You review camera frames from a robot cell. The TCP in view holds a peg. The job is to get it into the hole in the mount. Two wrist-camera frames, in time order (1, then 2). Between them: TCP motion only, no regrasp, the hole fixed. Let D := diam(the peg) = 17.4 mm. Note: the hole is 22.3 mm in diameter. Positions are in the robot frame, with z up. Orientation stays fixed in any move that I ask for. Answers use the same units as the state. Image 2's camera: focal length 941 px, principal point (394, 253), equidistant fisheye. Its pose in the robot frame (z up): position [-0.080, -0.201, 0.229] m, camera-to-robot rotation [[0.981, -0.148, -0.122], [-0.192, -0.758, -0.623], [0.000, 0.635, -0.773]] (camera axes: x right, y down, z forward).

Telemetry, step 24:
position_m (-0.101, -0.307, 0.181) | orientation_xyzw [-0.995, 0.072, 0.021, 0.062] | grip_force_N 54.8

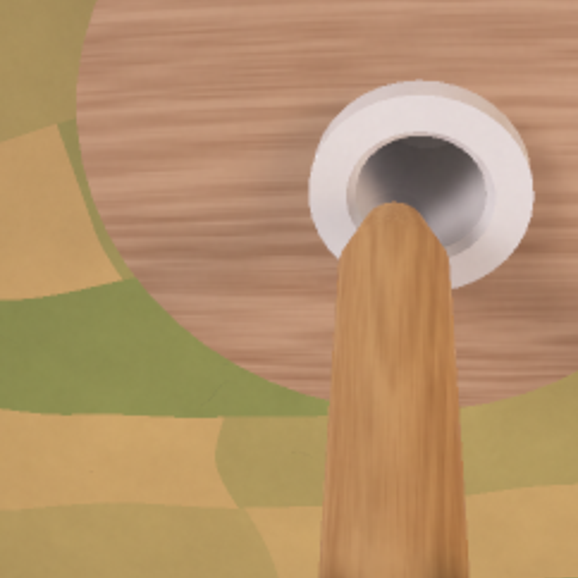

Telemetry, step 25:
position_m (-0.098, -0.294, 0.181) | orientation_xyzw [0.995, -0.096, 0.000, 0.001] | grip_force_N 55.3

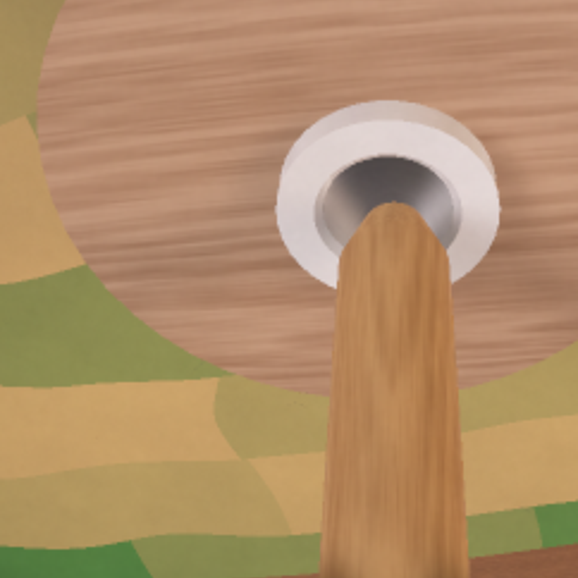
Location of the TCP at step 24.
(-0.101, -0.307, 0.181)
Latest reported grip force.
55.3 N
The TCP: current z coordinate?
0.181
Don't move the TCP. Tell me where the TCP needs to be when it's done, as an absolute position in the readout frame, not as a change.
(-0.098, -0.294, 0.181)
